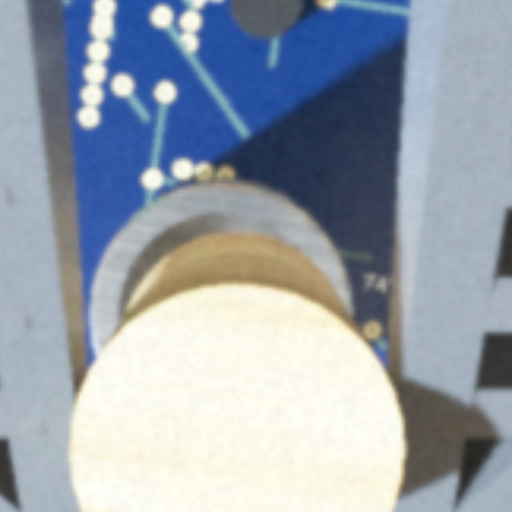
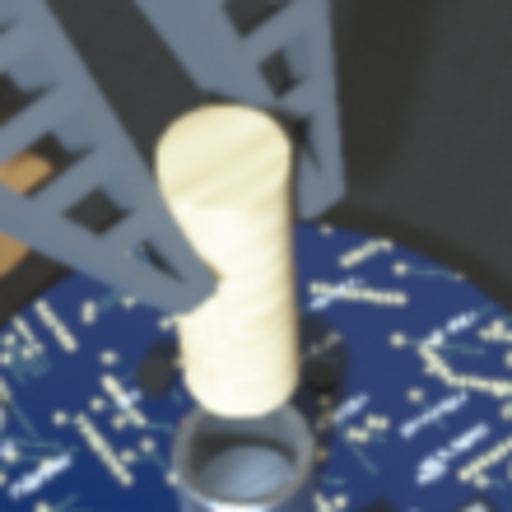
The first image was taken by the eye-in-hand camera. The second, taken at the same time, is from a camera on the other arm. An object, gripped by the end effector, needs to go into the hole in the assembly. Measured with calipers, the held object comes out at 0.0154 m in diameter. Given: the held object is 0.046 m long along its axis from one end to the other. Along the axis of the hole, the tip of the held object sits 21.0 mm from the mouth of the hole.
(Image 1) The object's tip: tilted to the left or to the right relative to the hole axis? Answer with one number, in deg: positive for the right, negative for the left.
0

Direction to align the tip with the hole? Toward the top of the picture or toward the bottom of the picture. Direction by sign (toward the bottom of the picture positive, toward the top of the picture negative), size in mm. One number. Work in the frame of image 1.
0
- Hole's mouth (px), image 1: (221, 317)
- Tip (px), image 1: (237, 346)
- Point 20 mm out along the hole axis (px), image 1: (218, 344)
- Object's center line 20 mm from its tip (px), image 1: (237, 382)
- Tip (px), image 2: (242, 366)
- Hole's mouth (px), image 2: (243, 449)
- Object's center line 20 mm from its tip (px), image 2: (234, 282)
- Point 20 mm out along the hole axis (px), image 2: (236, 375)
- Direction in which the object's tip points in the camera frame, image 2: [0.03, 0.49, 0.87]
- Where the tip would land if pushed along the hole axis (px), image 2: (249, 443)
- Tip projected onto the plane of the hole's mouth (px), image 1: (237, 317)
